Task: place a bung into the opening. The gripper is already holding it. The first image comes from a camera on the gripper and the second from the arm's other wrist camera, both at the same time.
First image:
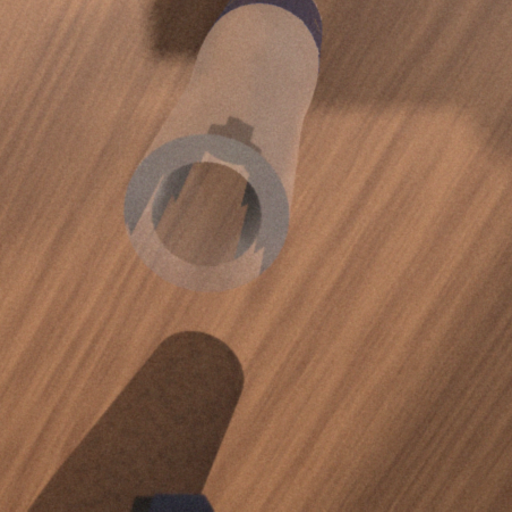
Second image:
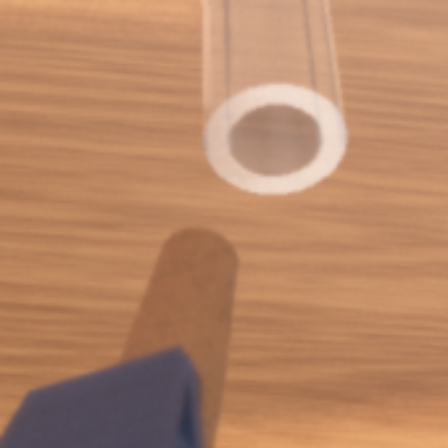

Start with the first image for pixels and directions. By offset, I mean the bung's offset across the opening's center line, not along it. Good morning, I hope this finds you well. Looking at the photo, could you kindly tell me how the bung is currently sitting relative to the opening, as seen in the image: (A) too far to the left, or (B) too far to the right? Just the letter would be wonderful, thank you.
B

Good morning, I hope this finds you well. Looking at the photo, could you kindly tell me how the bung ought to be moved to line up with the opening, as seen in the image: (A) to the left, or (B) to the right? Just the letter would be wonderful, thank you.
A

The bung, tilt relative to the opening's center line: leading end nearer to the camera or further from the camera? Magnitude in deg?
Nearer, 7.7 degrees

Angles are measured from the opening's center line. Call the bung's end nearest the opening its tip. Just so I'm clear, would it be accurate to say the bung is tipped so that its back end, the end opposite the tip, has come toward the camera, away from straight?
No

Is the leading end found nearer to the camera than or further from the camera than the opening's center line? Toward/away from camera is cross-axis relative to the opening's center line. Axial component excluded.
Further

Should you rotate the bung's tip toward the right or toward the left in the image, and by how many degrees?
Toward the left, 8.9°

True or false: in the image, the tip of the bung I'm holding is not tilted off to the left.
True

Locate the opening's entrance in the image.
(206, 214)

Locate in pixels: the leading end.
(197, 373)

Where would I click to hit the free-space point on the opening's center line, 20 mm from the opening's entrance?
(182, 283)

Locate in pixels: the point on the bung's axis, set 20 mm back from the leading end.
(123, 499)

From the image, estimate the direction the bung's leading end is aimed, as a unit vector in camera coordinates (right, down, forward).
[0.19, -0.35, 0.92]

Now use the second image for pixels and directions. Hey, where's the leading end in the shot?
(199, 259)

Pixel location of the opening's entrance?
(275, 141)

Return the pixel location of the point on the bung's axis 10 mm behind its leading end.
(186, 311)

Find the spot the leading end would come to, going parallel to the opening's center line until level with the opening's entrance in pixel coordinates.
(198, 171)

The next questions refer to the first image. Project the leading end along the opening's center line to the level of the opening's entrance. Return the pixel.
(215, 307)
